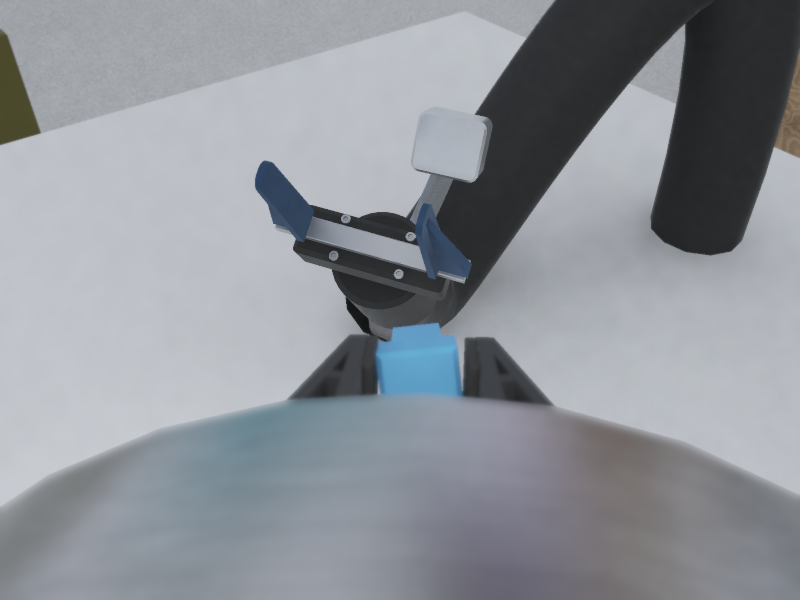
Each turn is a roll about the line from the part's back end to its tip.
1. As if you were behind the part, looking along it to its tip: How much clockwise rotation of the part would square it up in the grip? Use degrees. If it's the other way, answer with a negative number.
+7

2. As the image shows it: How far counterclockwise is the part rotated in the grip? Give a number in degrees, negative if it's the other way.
+7

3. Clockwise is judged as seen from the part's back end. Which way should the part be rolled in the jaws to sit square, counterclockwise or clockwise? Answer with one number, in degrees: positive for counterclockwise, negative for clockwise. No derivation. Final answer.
-7
